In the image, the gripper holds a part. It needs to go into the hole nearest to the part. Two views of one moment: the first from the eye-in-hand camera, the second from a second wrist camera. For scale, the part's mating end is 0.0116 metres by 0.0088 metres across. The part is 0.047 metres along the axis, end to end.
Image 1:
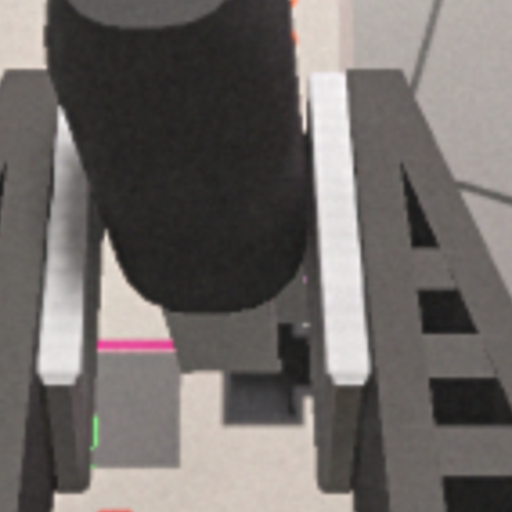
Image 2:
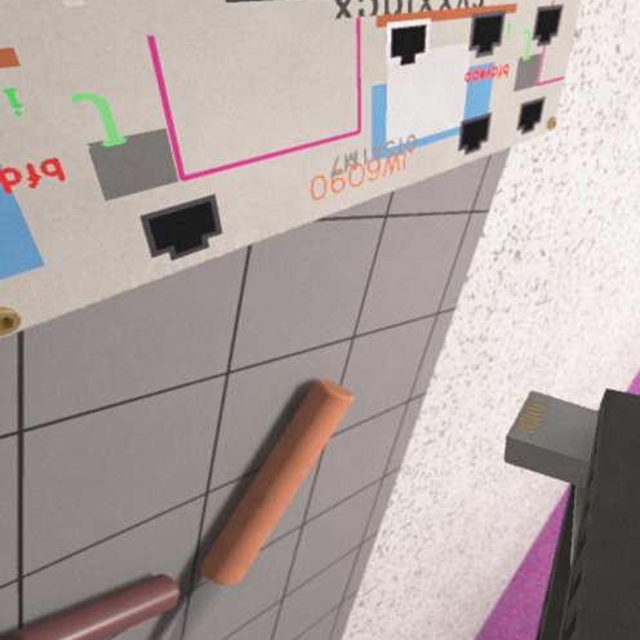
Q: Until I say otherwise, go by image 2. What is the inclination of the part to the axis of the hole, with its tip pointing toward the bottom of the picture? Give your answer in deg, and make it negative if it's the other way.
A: 15.6
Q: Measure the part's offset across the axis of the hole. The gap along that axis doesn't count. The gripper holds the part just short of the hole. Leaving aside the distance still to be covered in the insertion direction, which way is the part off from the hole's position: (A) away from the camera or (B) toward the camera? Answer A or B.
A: B
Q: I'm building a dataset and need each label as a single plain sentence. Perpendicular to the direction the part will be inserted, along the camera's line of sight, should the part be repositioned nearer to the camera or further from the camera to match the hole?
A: It should be repositioned further from the camera.
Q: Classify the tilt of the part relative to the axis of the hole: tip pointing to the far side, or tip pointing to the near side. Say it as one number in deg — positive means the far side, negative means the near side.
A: -5.1
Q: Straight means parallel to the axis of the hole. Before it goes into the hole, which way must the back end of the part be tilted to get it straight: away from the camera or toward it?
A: The back end must be tilted 5.1° toward the camera.
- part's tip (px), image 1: [230, 291]
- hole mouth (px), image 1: [262, 360]
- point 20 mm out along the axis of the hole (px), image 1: [268, 350]
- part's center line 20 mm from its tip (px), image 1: [204, 170]
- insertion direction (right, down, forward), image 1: [0.00, 0.30, 0.95]
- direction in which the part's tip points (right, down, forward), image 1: [0.09, 0.54, 0.84]
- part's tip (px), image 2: [517, 425]
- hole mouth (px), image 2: [184, 225]
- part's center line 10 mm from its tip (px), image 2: [572, 442]
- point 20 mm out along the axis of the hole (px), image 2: [255, 273]
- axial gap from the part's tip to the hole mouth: 82 mm
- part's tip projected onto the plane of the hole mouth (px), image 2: [181, 202]
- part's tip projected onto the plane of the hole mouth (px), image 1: [219, 356]
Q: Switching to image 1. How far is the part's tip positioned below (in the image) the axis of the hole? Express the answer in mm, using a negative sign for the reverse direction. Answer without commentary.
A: 0
